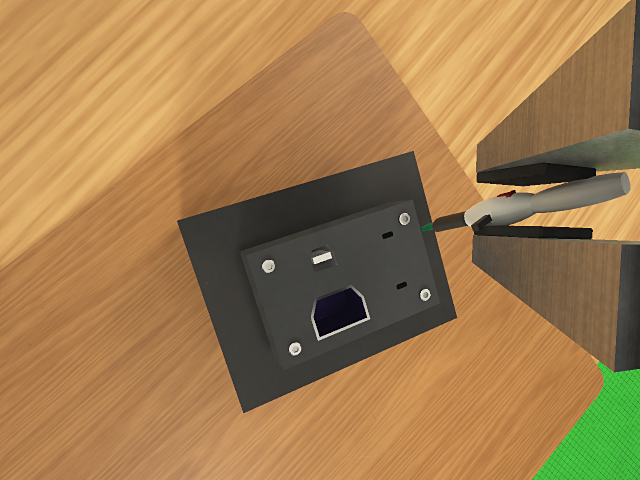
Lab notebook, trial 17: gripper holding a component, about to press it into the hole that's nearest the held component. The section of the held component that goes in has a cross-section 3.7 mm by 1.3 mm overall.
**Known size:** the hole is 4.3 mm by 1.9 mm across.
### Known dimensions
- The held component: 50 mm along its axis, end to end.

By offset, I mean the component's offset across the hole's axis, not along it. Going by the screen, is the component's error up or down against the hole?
The error is up on the screen.
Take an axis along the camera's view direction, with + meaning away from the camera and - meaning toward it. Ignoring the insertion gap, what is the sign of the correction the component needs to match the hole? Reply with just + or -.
-
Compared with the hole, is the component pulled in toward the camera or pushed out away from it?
Pushed out
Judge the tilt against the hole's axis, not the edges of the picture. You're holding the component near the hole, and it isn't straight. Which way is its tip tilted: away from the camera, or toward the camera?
toward
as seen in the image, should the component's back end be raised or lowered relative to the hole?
it should be lowered.
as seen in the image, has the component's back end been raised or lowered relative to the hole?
it's been raised.
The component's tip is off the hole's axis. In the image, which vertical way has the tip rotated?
Down
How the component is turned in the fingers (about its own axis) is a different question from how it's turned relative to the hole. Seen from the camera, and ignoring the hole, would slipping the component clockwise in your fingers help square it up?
Yes
